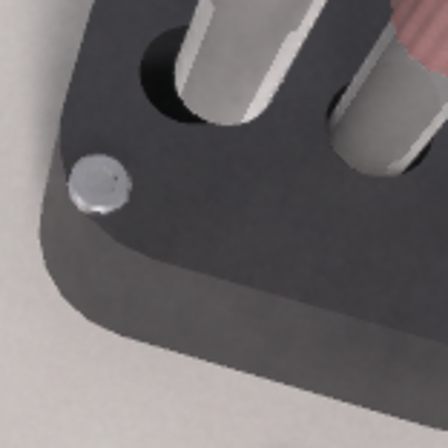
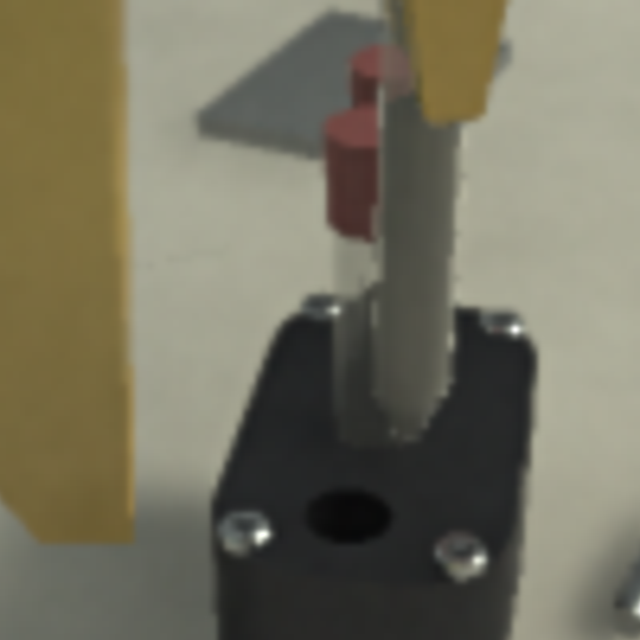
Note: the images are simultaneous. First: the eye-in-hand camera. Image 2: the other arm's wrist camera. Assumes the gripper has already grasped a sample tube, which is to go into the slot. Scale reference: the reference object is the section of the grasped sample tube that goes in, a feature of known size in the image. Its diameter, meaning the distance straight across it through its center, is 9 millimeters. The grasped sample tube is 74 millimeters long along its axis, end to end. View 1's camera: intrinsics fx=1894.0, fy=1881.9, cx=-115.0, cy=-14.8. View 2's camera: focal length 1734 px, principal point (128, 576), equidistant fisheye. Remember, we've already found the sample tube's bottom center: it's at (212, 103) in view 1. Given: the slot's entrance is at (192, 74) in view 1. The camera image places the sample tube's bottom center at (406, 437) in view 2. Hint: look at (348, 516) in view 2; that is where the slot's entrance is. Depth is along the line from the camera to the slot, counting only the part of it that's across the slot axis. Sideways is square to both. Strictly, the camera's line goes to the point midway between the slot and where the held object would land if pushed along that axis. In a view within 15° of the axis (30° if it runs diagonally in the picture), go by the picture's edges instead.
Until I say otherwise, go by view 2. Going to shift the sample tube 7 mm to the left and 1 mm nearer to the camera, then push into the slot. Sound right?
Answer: Yes. It's already straight, so go ahead.
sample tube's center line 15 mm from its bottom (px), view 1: (237, 51)
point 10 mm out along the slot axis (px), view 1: (206, 38)
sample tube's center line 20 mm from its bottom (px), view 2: (415, 286)
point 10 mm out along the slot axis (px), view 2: (348, 447)
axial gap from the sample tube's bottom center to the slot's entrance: 11 mm
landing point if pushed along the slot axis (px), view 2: (404, 511)
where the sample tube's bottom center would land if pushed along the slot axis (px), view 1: (197, 139)
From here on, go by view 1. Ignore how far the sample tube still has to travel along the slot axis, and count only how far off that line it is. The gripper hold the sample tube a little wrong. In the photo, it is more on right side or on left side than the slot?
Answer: Right side
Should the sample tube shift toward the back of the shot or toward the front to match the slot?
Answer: Toward the back
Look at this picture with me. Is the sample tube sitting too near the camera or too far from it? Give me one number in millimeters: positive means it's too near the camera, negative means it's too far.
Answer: +6 mm
